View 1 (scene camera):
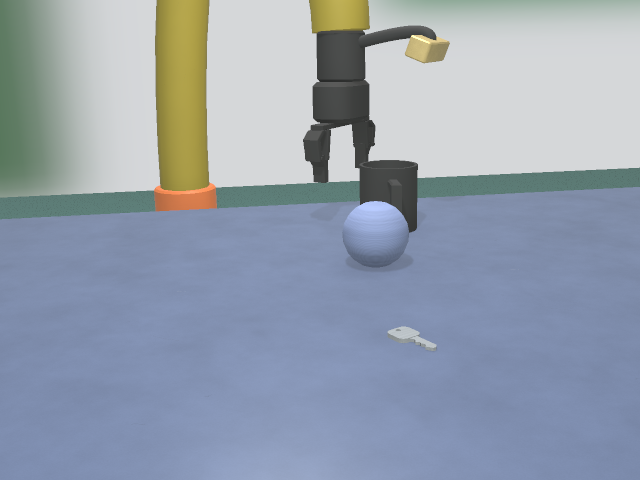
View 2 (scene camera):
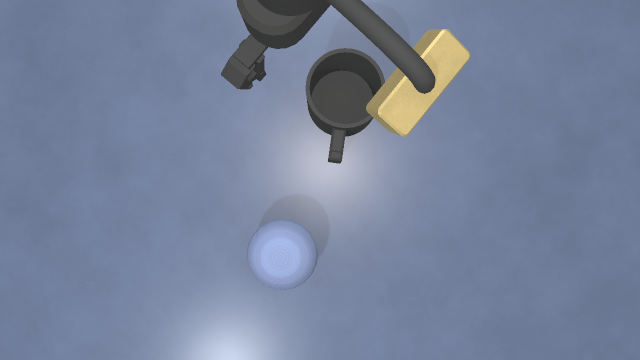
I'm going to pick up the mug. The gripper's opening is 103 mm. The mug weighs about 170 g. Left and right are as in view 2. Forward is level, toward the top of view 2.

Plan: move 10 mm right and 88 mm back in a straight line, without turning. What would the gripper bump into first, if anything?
The mug
